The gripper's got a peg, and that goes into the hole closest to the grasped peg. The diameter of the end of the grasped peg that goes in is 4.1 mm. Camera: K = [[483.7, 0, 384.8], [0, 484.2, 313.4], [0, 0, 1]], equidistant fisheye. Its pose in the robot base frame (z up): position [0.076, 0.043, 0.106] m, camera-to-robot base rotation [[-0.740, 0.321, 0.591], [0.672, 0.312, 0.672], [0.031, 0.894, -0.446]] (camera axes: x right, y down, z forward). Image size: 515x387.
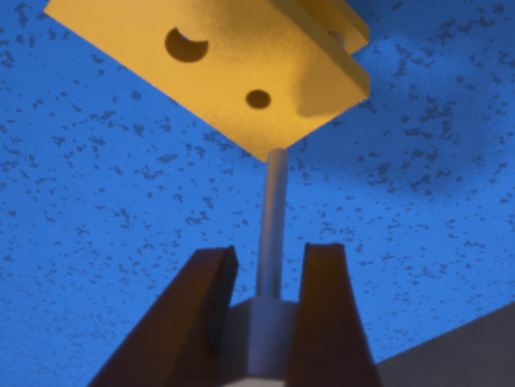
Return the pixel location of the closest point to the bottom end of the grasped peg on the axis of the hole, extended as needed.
[249, 140]
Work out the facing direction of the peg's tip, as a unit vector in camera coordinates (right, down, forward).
[-0.06, -0.91, 0.42]
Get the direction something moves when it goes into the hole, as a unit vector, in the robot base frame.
[0.00, 0.00, -1.00]
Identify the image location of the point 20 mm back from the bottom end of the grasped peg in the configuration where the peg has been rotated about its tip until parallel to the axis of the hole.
[266, 242]
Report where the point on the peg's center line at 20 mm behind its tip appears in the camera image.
[271, 244]
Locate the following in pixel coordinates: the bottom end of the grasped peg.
[278, 155]
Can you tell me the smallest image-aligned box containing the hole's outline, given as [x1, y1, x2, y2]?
[246, 90, 270, 109]
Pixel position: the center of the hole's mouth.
[258, 100]
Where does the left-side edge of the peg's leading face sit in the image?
[267, 153]
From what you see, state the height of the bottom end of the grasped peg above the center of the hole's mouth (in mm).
12.0 mm
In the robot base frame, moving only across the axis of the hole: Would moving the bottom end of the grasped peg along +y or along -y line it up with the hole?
-y
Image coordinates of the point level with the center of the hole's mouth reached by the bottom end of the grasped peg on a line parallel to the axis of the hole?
[284, 114]
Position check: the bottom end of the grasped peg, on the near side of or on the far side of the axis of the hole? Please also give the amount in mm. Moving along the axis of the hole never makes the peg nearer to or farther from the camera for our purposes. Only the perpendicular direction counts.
far side, 2.6 mm
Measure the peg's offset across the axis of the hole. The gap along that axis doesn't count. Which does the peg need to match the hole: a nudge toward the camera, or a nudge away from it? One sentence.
It needs a nudge toward the camera.
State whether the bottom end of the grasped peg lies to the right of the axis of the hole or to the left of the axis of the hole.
right
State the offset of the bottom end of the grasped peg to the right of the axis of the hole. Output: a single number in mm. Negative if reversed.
+5.8
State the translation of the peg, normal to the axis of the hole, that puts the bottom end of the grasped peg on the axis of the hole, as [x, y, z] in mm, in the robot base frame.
[0.5, -6.3, 0.0]
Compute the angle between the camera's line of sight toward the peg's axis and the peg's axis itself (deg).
46°
